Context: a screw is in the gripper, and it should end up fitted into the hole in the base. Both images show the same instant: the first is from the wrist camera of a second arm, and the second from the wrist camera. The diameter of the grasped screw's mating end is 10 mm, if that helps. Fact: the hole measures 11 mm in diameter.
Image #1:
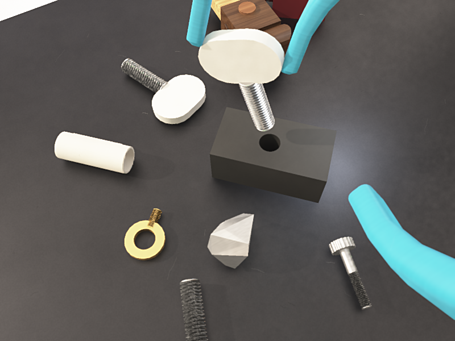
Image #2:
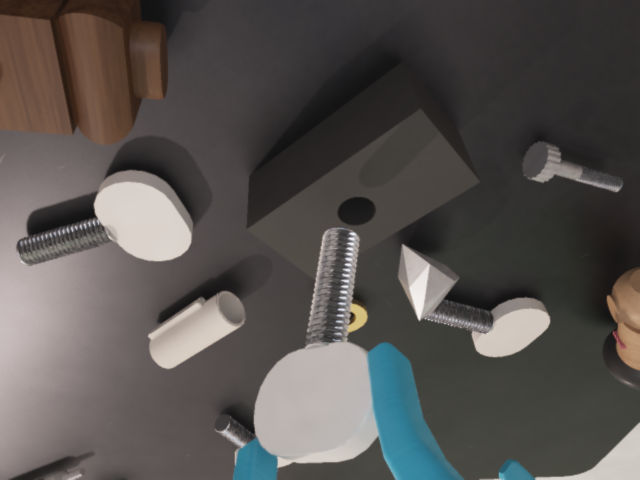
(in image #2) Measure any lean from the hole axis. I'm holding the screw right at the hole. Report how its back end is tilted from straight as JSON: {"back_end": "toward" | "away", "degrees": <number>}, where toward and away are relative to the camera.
{"back_end": "away", "degrees": 10}
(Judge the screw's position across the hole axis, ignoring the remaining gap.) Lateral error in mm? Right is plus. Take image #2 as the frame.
-5 mm
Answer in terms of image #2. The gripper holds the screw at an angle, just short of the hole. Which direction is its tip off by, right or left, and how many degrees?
Right, 13 degrees
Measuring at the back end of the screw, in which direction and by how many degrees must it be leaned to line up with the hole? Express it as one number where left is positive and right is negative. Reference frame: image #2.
-13°
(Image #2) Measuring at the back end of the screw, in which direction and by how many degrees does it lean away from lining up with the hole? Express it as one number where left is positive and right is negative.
+13°
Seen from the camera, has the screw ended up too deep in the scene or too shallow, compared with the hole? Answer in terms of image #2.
Too shallow
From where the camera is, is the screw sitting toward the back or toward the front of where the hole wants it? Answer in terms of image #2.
front
